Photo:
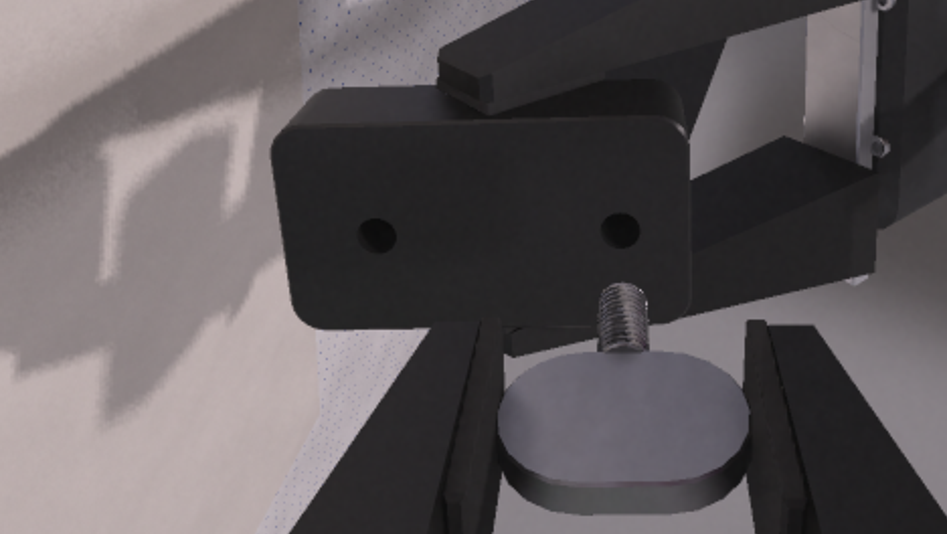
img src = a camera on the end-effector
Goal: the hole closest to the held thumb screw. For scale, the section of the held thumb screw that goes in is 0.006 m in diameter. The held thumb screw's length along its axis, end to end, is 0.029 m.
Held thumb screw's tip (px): (623, 301)
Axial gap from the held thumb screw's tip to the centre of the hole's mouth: 29 mm
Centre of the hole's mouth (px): (620, 231)
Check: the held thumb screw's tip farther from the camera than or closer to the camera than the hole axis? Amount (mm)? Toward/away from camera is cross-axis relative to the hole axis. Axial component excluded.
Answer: Closer, 7 mm
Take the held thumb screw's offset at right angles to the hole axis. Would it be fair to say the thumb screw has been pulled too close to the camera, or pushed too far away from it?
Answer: pulled
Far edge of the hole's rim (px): (620, 248)
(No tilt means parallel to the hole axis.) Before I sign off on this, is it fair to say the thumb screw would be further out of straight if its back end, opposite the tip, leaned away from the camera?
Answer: Yes
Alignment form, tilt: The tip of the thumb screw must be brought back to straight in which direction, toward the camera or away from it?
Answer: The tip must be brought back 2.9° away from the camera.
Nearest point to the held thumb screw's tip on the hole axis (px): (620, 348)
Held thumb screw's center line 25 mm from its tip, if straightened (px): (623, 454)
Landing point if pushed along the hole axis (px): (622, 191)
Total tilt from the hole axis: 2.9°
